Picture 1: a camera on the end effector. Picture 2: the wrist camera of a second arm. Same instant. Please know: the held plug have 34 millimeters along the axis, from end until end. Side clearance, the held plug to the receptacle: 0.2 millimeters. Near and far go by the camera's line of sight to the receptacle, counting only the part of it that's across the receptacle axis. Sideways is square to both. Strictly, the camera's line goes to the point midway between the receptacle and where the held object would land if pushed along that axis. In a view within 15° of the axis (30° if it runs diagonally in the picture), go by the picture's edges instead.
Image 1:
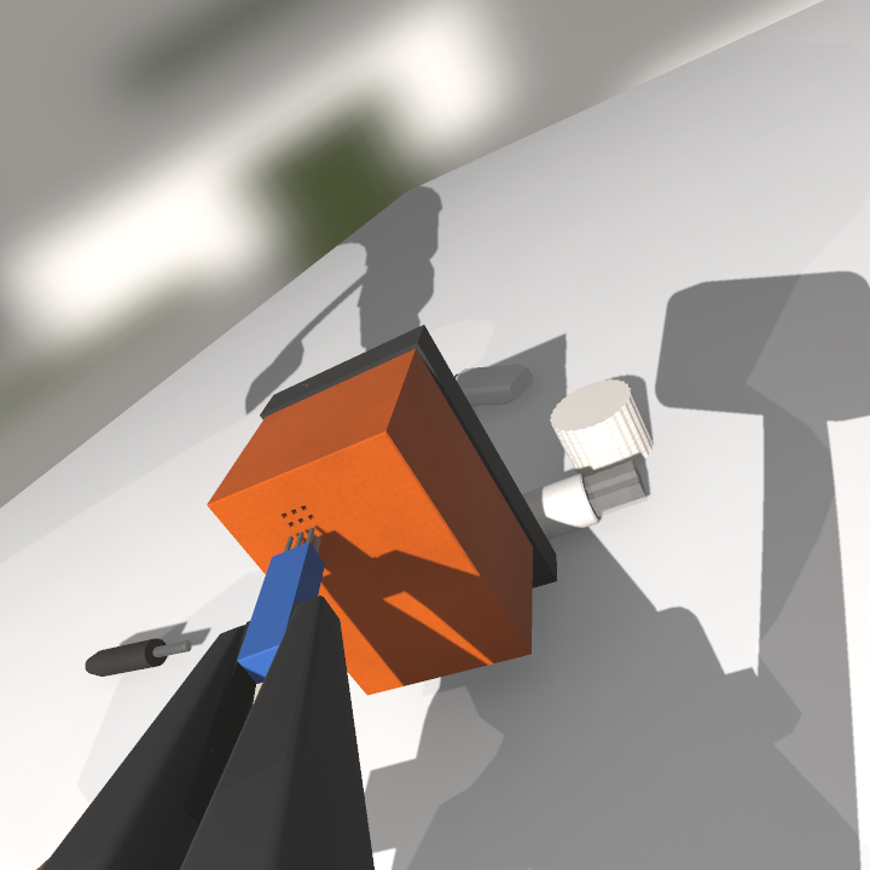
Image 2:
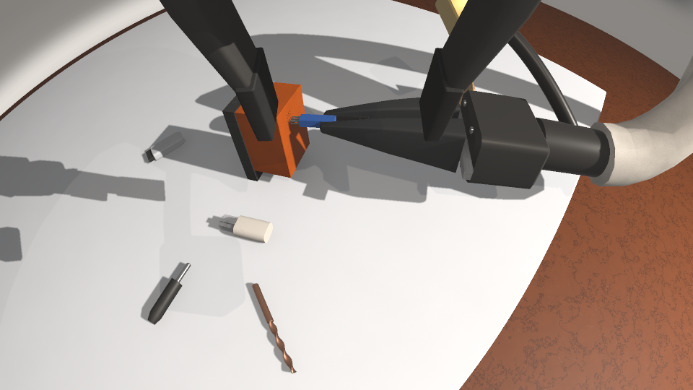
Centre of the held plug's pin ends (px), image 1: [304, 537]
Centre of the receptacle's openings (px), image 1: [297, 516]
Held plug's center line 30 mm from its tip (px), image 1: [274, 645]
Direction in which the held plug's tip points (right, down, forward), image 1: [0.00, -0.47, 0.88]
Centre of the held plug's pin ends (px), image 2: [291, 119]
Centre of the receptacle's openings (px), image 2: [288, 114]
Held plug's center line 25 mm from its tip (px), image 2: [322, 121]
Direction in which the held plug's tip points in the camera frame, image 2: [-0.99, -0.09, 0.12]
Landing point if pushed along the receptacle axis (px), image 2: [289, 119]
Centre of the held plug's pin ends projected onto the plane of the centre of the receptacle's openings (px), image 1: [307, 532]

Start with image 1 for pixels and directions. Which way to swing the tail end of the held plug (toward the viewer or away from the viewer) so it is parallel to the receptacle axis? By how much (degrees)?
Away, 6.8°

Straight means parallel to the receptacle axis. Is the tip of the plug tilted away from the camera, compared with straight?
Yes

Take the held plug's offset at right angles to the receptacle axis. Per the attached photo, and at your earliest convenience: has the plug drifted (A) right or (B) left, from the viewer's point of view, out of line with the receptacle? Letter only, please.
A

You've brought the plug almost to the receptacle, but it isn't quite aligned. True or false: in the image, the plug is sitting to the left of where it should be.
False

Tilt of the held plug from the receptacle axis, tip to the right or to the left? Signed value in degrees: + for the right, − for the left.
-5.0

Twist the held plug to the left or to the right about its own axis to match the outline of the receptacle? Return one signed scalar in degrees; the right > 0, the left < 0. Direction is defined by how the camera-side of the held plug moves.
-2.8

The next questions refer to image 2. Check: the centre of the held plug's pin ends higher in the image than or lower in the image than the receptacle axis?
Lower
